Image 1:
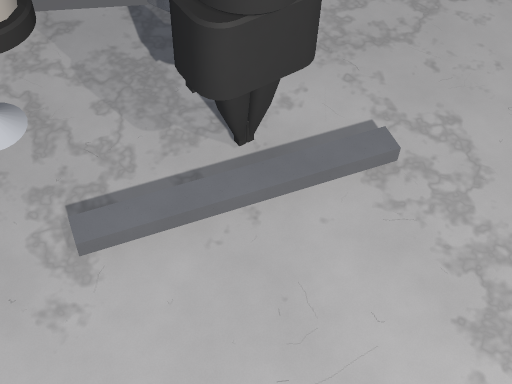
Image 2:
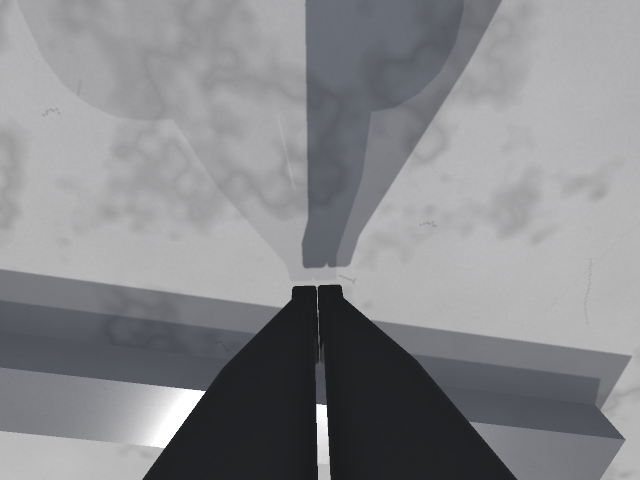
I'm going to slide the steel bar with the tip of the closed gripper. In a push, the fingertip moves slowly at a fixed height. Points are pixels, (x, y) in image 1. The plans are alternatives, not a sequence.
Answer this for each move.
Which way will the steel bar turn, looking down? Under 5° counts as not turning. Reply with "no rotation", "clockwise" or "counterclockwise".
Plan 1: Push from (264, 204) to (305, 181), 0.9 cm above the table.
no rotation
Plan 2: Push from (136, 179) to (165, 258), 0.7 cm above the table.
counterclockwise
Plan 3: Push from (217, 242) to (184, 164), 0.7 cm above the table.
clockwise
